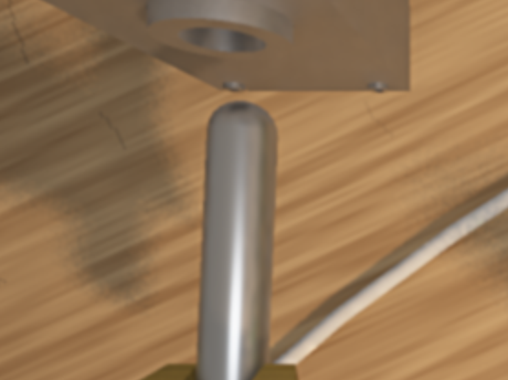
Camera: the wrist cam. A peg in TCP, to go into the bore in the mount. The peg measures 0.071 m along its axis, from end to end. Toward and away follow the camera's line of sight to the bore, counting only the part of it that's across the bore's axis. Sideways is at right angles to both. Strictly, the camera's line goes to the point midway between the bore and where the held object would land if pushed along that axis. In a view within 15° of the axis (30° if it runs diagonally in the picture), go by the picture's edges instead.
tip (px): [244, 102]
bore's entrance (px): [223, 40]
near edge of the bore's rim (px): [222, 28]
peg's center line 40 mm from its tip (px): [233, 356]
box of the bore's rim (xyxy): [178, 27, 266, 52]
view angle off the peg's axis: 76°
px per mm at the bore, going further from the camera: 1.9
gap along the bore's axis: 8.9 mm
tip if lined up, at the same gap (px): [224, 98]
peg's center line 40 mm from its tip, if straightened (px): [247, 355]
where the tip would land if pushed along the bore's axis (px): [243, 45]

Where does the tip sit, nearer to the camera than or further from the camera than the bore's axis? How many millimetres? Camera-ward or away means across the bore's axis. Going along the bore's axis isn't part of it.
further, 1.4 mm

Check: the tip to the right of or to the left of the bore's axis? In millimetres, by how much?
right, 2.9 mm

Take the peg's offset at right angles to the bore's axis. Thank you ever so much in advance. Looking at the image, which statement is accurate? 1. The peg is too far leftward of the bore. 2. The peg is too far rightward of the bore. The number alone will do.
2

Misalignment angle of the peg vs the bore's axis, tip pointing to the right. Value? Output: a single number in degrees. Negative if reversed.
3

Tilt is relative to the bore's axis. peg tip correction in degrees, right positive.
-3
